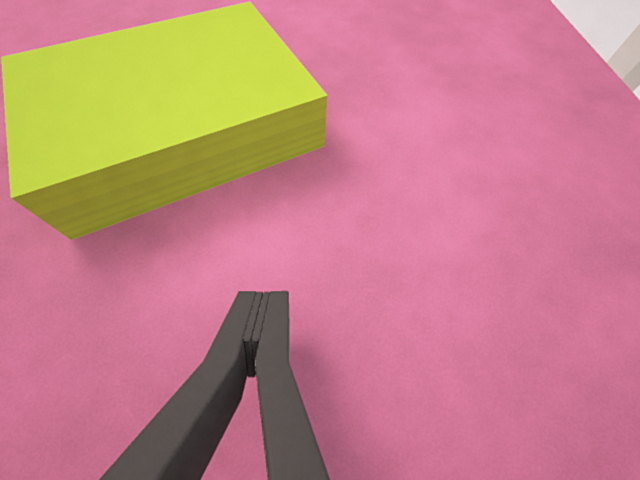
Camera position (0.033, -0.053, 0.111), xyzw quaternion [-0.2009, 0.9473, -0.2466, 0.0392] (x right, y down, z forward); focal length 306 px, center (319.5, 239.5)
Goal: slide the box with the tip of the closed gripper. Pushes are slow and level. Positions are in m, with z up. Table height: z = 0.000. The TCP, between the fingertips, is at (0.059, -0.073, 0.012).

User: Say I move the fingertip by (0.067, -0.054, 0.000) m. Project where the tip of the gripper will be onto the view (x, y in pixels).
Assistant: (190, 139)

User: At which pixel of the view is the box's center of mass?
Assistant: (172, 104)

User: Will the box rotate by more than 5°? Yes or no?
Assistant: No
